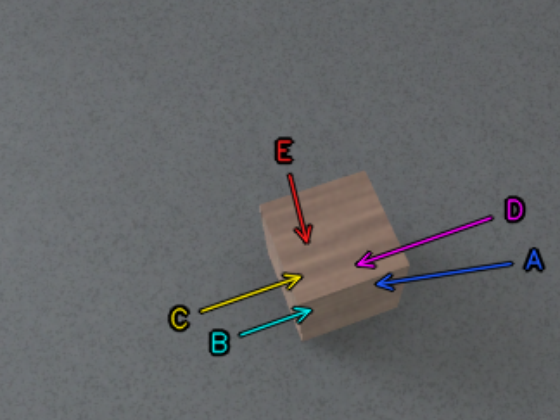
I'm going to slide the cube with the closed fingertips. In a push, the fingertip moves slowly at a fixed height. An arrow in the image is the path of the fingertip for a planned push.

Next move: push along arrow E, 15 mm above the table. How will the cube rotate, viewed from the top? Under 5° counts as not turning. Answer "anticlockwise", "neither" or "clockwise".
anticlockwise
